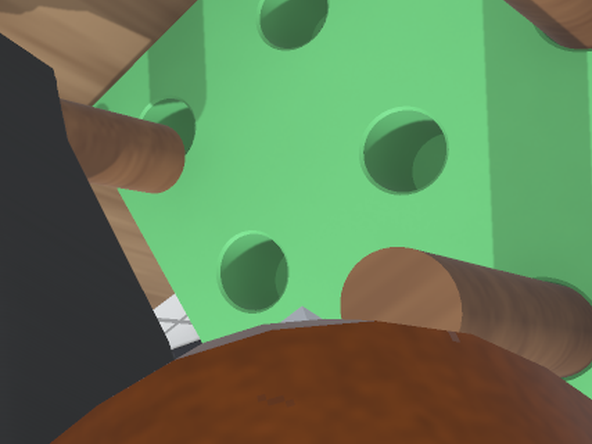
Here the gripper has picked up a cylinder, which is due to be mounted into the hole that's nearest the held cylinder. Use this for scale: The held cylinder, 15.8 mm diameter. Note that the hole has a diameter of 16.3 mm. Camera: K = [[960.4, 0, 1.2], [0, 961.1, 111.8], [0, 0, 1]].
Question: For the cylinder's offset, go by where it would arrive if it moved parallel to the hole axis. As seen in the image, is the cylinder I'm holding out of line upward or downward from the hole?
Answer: downward
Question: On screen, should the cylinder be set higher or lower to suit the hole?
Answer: higher
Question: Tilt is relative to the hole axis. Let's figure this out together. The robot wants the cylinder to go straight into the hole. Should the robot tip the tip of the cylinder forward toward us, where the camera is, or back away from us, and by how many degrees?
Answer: Forward toward us, 2 degrees.
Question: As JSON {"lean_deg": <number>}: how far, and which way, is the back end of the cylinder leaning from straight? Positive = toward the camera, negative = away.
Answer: {"lean_deg": 2}
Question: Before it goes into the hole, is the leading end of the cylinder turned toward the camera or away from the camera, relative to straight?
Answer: away
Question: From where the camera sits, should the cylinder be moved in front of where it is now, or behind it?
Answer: behind
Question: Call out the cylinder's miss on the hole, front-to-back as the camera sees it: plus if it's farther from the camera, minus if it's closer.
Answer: -8 mm
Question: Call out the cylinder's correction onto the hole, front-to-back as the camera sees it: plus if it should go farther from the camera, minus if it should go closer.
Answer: +8 mm
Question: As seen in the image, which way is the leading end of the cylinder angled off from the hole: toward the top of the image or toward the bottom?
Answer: top
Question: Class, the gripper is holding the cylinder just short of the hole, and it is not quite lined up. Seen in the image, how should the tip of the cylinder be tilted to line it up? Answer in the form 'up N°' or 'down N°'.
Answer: down 2°
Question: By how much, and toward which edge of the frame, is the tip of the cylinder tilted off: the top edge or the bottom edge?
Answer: 2° toward the top edge
